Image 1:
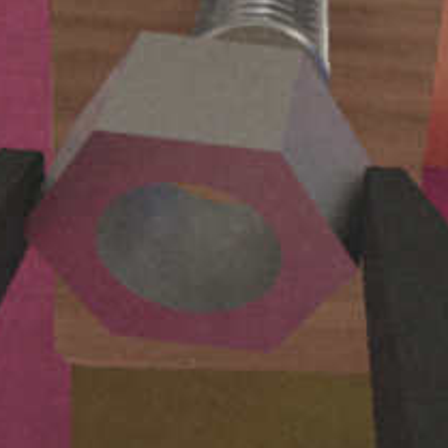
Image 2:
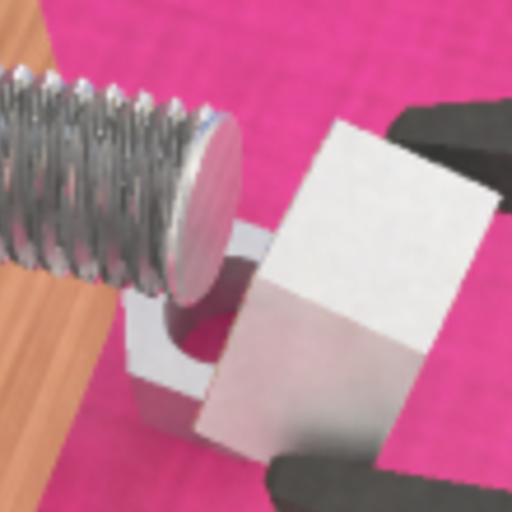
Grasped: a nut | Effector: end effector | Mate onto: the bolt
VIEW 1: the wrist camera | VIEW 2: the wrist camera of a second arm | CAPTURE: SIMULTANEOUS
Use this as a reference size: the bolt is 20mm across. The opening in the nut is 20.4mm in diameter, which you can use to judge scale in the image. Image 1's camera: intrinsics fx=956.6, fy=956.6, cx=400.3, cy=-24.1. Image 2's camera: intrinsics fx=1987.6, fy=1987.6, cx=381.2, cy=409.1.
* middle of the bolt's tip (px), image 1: (254, 90)
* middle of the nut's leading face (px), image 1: (222, 143)
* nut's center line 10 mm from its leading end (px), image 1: (203, 203)
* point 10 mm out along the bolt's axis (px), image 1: (249, 128)
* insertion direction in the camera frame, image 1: [-0.08, -0.34, 0.94]
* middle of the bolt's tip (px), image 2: (213, 210)
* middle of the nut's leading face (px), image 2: (271, 275)
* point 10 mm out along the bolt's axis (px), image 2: (311, 232)
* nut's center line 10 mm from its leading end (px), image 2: (363, 319)
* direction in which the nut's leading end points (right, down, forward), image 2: [-0.91, -0.42, 0.00]
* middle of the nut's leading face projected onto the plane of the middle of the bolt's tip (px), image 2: (207, 261)
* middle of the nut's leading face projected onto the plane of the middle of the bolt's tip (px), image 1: (227, 117)
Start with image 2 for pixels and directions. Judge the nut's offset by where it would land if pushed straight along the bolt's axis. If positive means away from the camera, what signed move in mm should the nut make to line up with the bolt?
-1.8 mm
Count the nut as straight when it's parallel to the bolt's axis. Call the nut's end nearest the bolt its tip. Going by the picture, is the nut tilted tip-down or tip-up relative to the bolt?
tip-up
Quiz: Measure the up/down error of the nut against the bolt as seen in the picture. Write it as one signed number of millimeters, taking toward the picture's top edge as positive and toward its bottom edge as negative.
-5.0 mm
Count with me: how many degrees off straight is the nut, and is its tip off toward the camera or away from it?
8 degrees, toward the camera.
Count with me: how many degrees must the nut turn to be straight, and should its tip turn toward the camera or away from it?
8 degrees, away from the camera.
